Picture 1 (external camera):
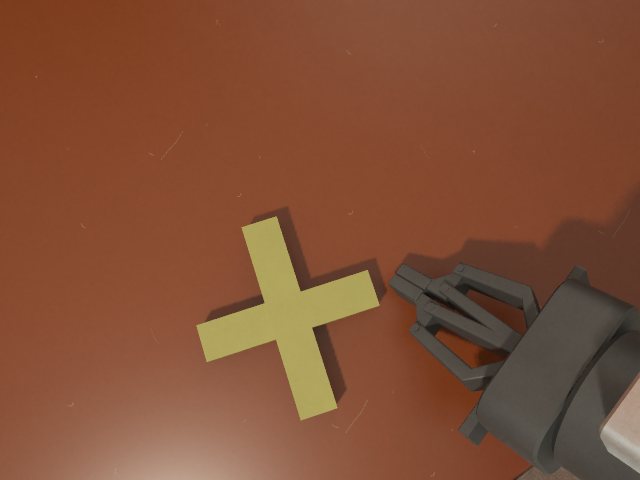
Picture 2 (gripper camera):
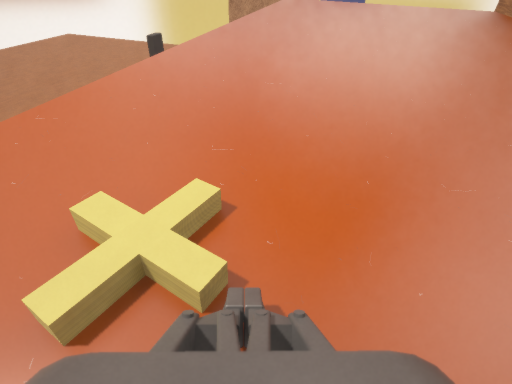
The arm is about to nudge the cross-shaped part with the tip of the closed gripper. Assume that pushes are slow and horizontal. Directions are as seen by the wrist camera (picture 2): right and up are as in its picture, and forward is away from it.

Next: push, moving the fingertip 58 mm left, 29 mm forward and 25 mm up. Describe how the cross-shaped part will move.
It slides along with almost no turn.

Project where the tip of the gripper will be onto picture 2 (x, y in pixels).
(150, 246)

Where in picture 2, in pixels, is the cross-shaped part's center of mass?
(144, 243)
